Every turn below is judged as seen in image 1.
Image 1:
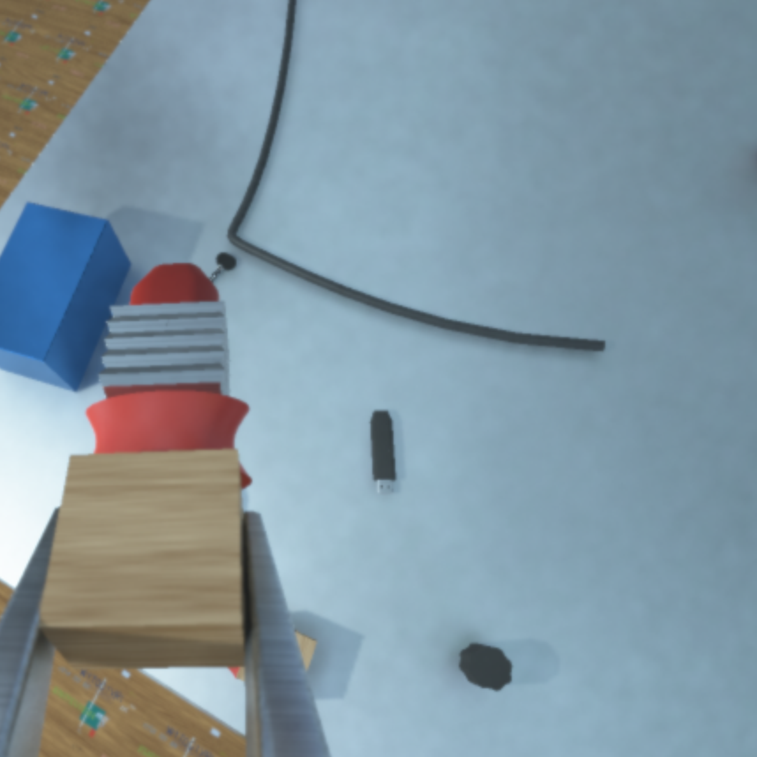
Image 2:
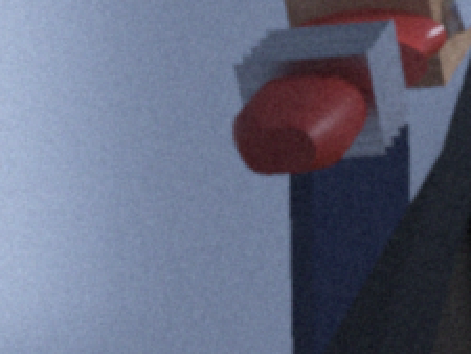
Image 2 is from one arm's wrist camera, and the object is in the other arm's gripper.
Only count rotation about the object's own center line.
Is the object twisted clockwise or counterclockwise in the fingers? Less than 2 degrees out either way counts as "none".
Counterclockwise

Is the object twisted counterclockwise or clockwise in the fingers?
Counterclockwise

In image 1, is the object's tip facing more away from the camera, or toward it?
Away
